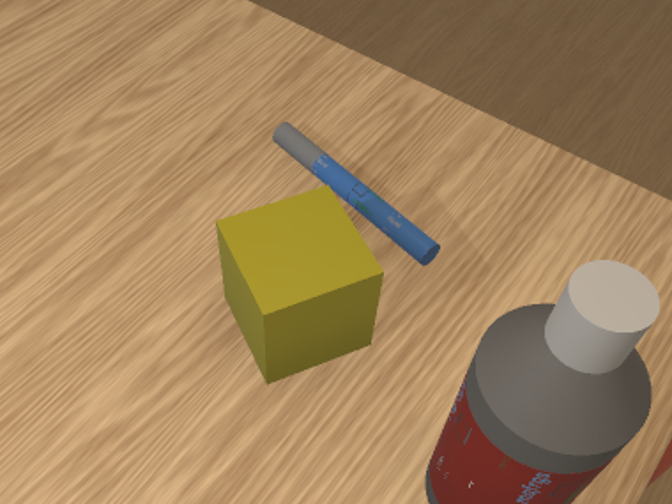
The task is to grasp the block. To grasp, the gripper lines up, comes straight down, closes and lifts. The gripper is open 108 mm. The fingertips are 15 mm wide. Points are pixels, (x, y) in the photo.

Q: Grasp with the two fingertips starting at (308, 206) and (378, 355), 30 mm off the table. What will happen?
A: It's held firmly, and lifts cleanly.
